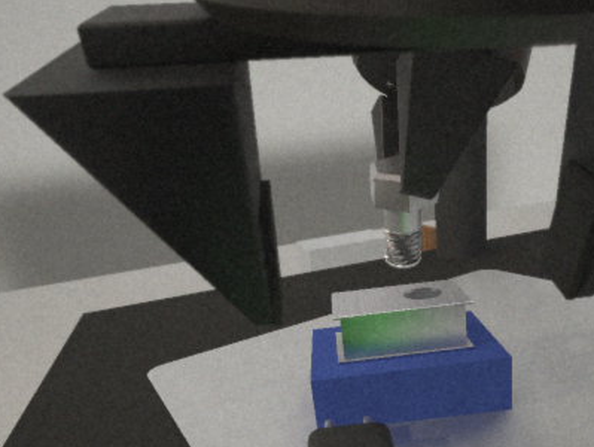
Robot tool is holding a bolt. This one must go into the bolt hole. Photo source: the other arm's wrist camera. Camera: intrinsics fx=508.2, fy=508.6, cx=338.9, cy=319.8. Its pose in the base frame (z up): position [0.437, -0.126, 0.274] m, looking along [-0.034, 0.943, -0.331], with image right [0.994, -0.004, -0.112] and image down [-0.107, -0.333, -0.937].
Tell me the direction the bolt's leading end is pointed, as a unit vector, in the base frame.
[-0.04, 0.29, -0.96]

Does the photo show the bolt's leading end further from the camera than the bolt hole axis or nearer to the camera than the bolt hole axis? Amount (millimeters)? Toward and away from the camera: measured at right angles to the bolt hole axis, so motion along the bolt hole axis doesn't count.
Hard to tell from this view: probably between 0.0 mm and 12.0 mm further. A closer look or another angle would help.

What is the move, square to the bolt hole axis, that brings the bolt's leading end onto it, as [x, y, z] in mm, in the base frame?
[8.7, -4.9, 0.0]

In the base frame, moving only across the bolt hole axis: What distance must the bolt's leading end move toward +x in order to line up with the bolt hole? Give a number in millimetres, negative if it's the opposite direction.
8.7

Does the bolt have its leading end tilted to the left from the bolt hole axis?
Yes

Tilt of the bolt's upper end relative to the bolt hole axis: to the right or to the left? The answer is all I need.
Right

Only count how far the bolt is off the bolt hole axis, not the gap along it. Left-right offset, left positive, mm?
9.2 mm

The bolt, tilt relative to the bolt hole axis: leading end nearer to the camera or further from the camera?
Further

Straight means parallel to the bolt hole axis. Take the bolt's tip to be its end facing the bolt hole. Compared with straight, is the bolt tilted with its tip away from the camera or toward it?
It's tilted with its tip away from the camera.
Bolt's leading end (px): (403, 259)
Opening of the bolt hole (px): (422, 293)
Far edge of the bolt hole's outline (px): (421, 287)
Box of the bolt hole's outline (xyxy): [402, 287, 441, 299]
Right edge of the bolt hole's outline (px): (442, 291)
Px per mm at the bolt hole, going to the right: 1.8
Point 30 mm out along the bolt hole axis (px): (419, 239)
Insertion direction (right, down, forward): [0.11, 0.94, 0.33]
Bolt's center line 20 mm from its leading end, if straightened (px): (400, 223)
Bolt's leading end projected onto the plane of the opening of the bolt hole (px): (405, 292)
